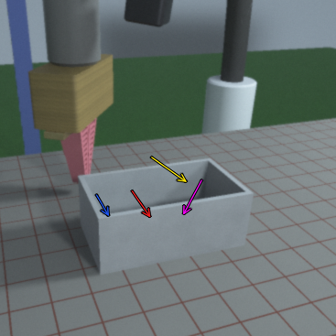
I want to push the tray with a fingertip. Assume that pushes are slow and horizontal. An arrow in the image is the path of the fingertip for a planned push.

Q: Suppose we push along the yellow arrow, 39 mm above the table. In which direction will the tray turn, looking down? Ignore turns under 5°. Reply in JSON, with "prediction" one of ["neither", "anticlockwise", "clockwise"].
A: {"prediction": "clockwise"}
